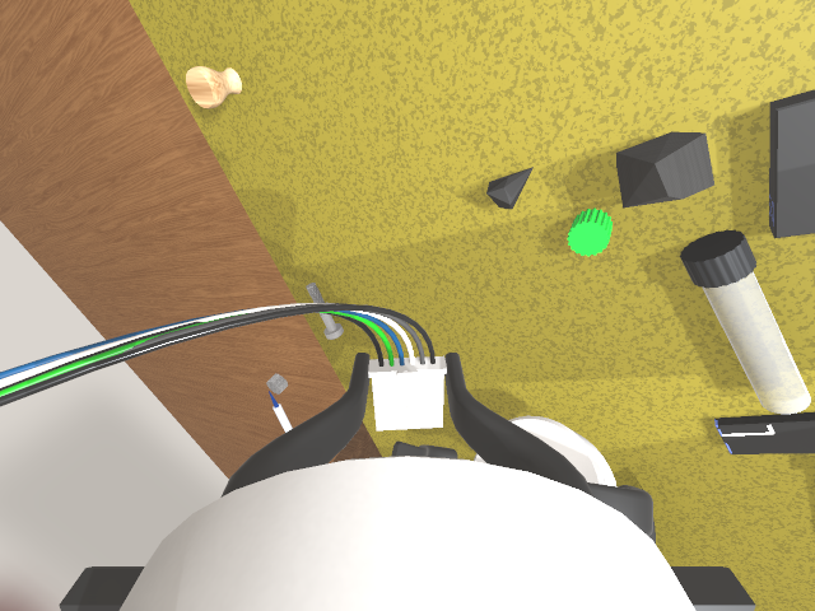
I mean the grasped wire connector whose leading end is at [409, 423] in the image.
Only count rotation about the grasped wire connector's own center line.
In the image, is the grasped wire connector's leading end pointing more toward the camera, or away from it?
away

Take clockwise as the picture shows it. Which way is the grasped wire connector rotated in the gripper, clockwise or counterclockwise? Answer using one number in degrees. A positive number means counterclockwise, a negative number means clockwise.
2

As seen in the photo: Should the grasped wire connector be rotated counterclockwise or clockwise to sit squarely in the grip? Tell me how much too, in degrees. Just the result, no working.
2° clockwise
